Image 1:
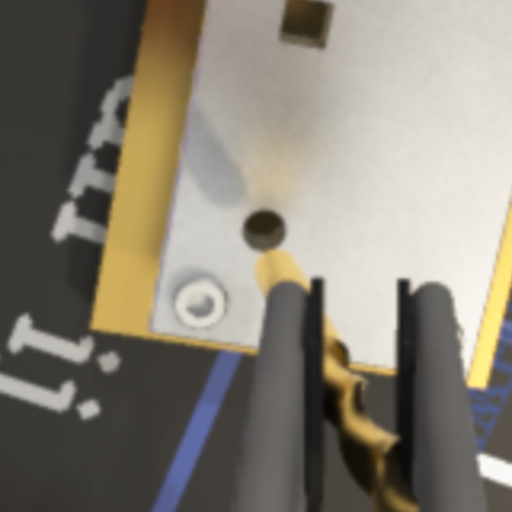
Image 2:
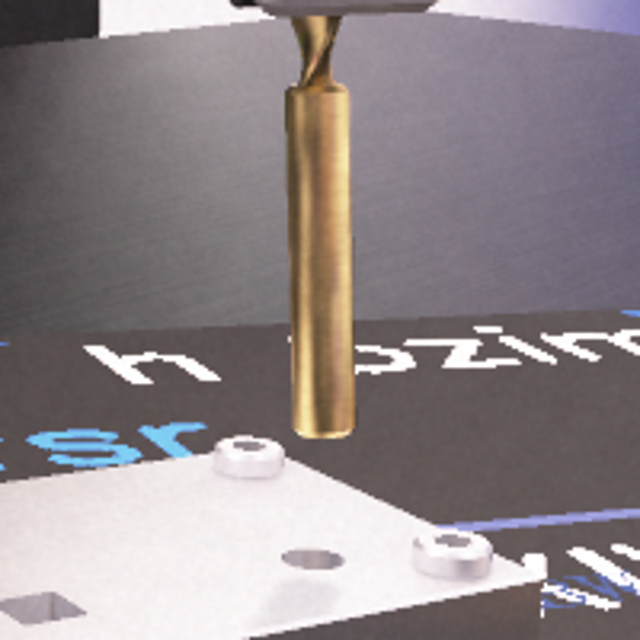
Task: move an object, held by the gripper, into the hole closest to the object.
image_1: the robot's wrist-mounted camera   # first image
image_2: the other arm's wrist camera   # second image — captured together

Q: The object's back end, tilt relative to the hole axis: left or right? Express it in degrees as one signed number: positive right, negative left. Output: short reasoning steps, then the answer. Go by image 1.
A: Leading end at x=275, y=269
50 mm back along its center line: x=378, y=462
If it were straight, that would be at x=310, y=470
The difference has a component of 68.5 px right
At about 11.96 px/mm, that's 68.5 / 11.96 = 5.7 mm
Its back end leans asin(5.7 / 50) = 7° that way, so its leading end points left
Answer: 7

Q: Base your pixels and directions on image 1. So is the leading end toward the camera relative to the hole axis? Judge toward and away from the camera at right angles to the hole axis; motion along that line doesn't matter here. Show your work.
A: Image 1: leading end at x=275, y=269, hole at x=264, y=230
Image 2: leading end at x=324, y=433, hole at x=313, y=559
Let g be the gap along the axis, d the offset away from image 1's camera, and s the offset to the right in image 1
s ≈ 0.5 mm
In image 1 it looks 4.5 mm out along the axis: 0.31 g + 0.95 d = 4.5
In image 2 it looks 10.4 mm out along the axis: 0.94 g + 0.28 d + 0.18 s = 10.4
Solving: g = 10.6 mm, d = 1.3 mm
Answer: no
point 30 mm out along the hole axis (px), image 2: x=338, y=201
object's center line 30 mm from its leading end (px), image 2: x=316, y=62
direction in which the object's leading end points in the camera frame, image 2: [0.03, 0.97, 0.23]
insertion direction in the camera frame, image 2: [-0.06, 0.95, 0.30]
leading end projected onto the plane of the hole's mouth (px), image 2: x=316, y=554
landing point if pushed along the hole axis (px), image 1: x=270, y=240

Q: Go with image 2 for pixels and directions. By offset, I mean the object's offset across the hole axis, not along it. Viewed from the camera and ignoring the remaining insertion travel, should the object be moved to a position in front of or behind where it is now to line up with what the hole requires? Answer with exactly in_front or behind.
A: in_front

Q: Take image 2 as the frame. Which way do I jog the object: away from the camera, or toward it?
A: toward
